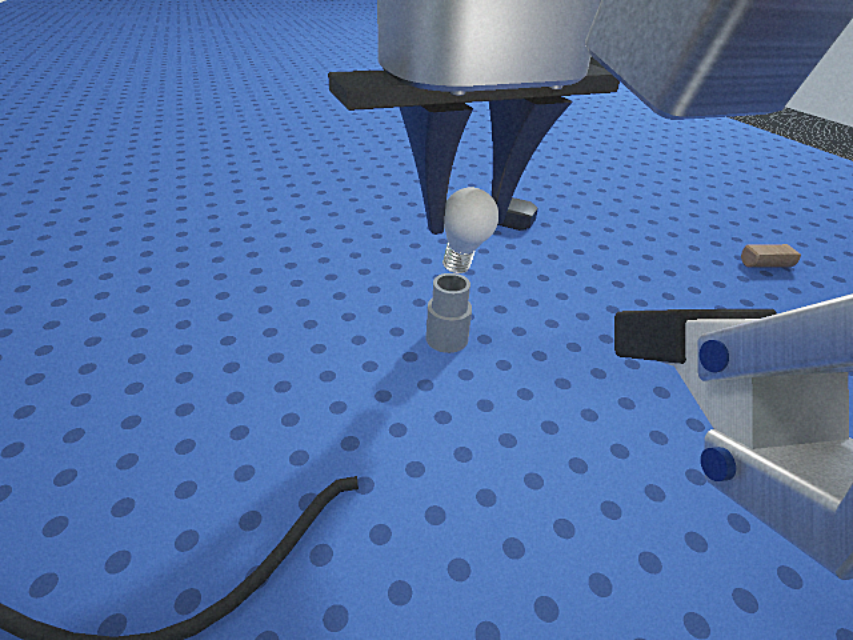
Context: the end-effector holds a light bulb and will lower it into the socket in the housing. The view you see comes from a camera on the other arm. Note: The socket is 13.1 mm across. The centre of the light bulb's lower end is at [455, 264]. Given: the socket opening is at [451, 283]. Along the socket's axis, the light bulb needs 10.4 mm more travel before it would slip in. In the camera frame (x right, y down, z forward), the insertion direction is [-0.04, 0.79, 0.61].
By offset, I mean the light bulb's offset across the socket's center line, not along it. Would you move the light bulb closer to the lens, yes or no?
No

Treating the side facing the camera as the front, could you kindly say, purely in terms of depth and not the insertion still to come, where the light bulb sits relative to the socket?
In front of it

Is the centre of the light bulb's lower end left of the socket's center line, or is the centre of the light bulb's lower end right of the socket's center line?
Right

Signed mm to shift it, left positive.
1.0 mm

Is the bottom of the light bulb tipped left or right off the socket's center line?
Left

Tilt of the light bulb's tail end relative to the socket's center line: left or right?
Right

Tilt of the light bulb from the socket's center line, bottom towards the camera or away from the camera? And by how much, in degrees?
Away, 10.6 degrees

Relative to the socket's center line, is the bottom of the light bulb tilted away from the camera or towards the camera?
Away

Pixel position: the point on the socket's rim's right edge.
[466, 284]

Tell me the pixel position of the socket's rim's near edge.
[451, 291]

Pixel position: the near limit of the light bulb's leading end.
[454, 274]

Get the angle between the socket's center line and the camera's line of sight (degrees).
56.7 degrees

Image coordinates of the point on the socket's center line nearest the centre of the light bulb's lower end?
[453, 262]

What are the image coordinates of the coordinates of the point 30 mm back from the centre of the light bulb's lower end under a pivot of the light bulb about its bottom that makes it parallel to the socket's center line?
[461, 198]

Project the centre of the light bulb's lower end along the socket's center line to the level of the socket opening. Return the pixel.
[454, 285]
